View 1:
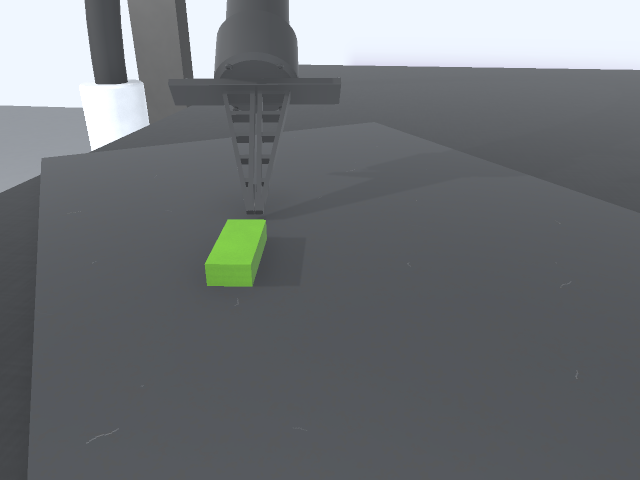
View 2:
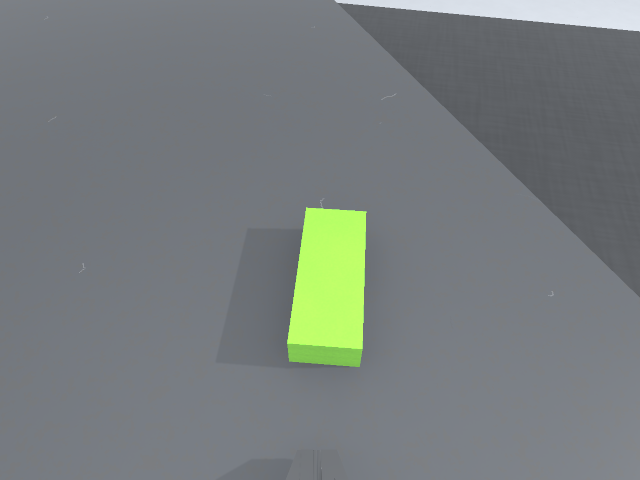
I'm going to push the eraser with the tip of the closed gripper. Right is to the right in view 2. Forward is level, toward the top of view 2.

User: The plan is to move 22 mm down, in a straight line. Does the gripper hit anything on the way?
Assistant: Yes
